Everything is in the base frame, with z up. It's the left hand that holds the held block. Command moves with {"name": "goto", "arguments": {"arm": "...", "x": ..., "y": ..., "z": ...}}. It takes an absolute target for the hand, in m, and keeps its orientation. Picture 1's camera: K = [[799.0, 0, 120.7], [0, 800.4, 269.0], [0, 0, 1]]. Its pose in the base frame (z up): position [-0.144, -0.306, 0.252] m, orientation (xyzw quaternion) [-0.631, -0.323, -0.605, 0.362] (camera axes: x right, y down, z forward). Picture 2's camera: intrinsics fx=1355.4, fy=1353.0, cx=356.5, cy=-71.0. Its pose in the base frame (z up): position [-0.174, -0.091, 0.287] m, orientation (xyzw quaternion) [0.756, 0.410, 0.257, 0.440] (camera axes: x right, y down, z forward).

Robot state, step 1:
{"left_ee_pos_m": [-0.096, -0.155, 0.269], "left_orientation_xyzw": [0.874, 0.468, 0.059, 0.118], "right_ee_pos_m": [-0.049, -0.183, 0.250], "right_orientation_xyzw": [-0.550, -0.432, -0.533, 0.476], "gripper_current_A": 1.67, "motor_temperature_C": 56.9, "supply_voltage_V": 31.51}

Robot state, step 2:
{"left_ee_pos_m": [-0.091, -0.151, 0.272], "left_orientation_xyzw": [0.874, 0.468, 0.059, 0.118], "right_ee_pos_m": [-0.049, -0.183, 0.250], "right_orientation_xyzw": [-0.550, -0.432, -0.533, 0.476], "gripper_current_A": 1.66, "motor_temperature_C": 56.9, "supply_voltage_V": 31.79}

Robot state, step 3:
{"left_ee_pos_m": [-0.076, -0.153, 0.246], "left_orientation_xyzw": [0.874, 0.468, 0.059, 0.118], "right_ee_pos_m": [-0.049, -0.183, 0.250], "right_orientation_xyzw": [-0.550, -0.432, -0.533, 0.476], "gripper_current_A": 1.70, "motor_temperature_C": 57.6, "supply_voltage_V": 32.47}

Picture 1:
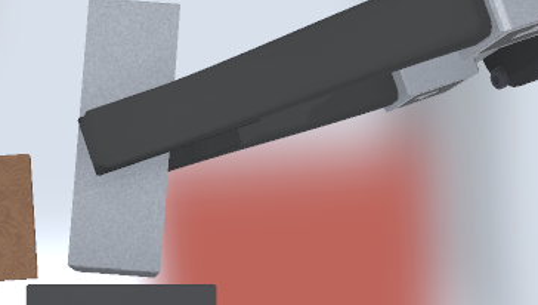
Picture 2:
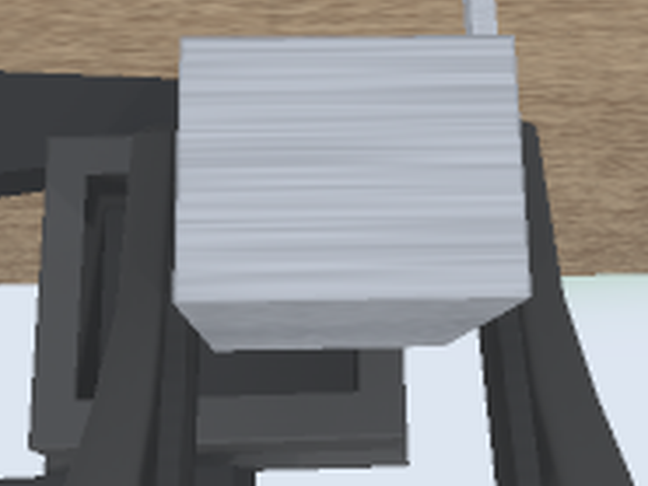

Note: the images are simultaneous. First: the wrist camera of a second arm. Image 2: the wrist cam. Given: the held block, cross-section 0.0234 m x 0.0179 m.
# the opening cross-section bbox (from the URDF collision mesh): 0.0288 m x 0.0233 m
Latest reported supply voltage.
32.47 V

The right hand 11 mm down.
{"name": "goto", "arguments": {"arm": "right", "x": -0.049, "y": -0.183, "z": 0.239}}

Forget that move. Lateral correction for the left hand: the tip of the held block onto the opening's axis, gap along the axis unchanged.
{"name": "goto", "arguments": {"arm": "left", "x": -0.082, "y": -0.163, "z": 0.247}}
